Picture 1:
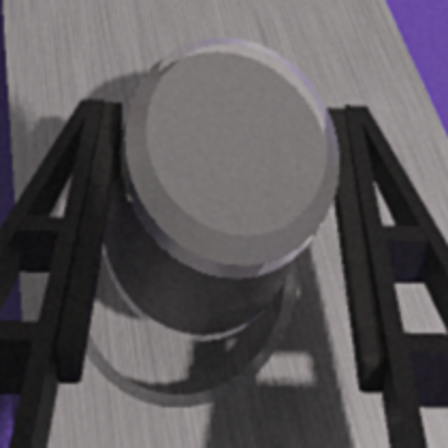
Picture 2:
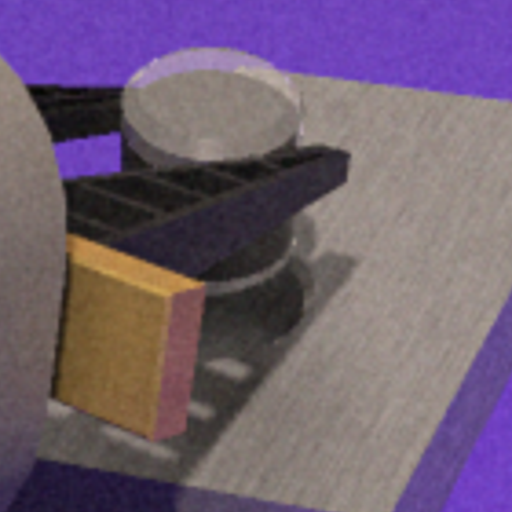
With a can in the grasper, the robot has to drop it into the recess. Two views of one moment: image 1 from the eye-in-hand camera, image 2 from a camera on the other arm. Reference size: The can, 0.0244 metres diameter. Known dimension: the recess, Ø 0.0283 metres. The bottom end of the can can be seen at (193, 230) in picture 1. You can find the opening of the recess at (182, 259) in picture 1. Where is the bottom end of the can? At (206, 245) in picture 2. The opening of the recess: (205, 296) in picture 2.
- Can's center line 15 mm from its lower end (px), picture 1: (215, 180)
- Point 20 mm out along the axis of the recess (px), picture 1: (178, 194)
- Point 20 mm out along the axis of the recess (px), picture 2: (189, 179)
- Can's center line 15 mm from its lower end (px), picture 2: (211, 163)
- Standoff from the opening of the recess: 9.4 mm
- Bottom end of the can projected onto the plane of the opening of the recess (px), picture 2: (214, 299)
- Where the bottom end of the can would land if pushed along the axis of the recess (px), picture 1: (194, 260)

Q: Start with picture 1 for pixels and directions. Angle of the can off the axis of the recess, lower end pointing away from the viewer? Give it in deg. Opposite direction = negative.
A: +1

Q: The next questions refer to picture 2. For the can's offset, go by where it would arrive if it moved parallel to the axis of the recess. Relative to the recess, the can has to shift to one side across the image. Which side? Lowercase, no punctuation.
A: left

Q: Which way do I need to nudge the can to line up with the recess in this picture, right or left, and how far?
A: Left, 1.2 mm
